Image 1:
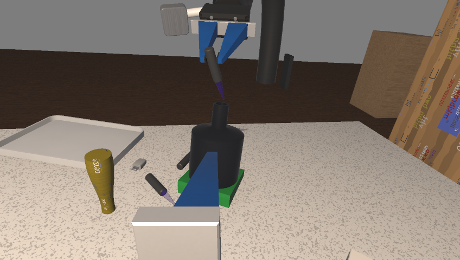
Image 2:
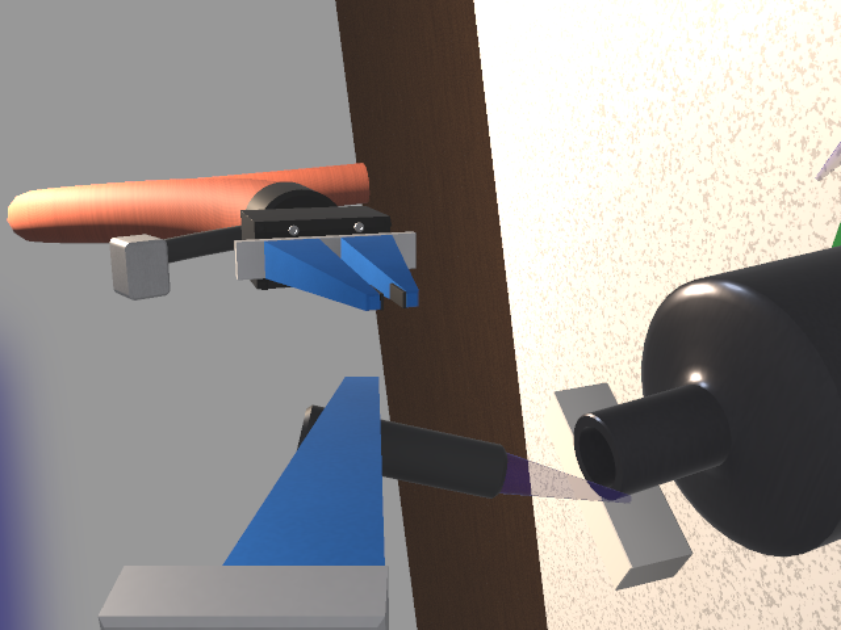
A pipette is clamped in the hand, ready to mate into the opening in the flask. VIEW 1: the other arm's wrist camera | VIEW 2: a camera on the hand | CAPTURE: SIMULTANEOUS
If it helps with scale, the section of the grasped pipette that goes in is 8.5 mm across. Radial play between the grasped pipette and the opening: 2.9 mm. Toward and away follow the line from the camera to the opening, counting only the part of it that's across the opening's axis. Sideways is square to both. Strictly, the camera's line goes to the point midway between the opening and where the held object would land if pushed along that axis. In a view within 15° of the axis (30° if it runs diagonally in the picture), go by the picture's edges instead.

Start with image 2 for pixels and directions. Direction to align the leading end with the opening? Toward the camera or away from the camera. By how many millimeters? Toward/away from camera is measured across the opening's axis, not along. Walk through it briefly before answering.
Image 2: leading end at (629, 499), opening at (596, 457)
Image 1: leading end at (223, 99), opening at (221, 103)
Let g be the gap along the axis, d the offset away from image 2's camera, and s the offset downward in image 2
s ≈ 10.5 mm
In image 2 it looks -3.6 mm out along the axis: 0.88 g + 0.48 d - 0.02 s = -3.6
In image 1 it looks 5.4 mm out along the axis: 0.97 g - 0.21 d + 0.14 s = 5.4
Solving: g = 1.8 mm, d = -10.4 mm
=> 10.4 mm away
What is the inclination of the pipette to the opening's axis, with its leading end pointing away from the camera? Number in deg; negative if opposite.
-5
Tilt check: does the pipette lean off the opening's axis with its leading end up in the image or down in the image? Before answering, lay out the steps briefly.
Leading end at (629, 499)
50 mm back along its center line: (397, 451)
If it were straight, that would be at (409, 573)
The difference has a component of 120.6 px up in the image
At about 5.22 px/mm, that's 120.6 / 5.22 = 23.1 mm
Its back end leans asin(23.1 / 50) = 28° that way, so its leading end points down in the image
=> Down
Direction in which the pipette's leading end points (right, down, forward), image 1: [0.23, 0.75, 0.62]
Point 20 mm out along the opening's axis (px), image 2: (518, 481)
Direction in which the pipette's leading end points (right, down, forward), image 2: [0.97, 0.22, 0.11]
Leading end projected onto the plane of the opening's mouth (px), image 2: (636, 496)
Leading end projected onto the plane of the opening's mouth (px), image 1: (223, 101)
